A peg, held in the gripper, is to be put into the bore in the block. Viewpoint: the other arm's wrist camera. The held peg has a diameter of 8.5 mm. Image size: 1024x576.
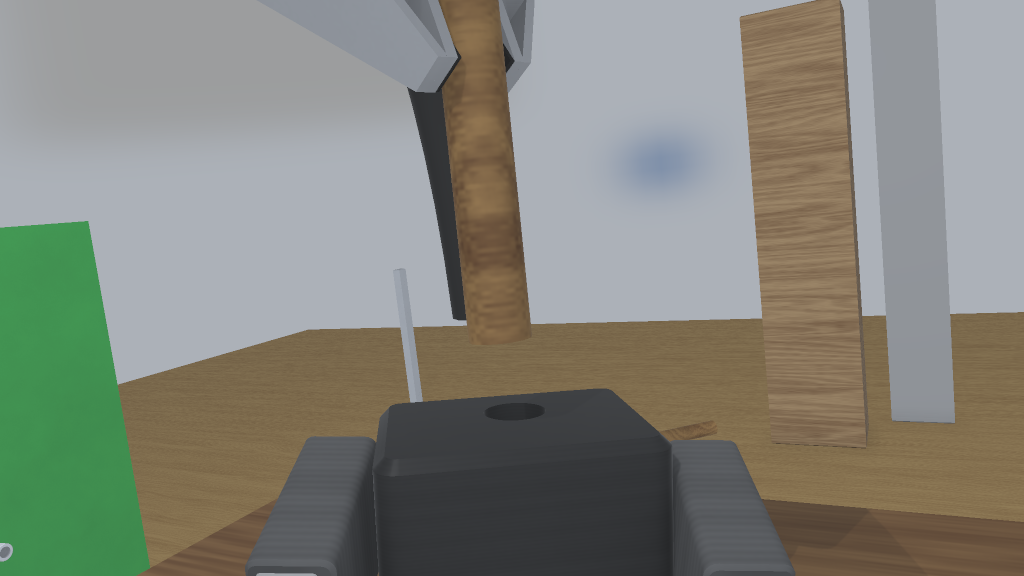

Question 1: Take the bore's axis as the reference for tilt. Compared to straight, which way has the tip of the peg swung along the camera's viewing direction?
Toward the camera
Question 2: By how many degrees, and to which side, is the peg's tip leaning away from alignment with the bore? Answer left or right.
4 degrees, right
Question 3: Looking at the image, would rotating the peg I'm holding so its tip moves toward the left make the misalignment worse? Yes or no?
No
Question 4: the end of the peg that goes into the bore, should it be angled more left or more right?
left
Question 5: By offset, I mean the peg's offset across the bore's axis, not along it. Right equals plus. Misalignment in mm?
-1.6 mm
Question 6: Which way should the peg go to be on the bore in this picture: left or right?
right
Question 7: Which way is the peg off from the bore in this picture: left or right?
left
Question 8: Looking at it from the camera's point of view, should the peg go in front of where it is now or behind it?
behind
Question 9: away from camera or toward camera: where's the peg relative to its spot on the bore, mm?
toward camera, 8.5 mm
